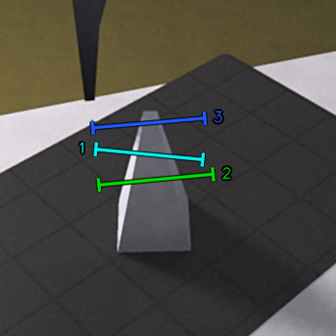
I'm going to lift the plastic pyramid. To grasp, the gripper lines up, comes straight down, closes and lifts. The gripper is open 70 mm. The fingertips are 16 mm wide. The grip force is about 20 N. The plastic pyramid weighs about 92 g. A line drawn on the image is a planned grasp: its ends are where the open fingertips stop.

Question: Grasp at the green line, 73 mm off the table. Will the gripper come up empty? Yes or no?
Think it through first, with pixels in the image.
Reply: Open fingertips: [98, 184] and [212, 174]
Way in: clear.
Between the pads: nothing. They close 12 mm to the side of it.
Answer: Yes
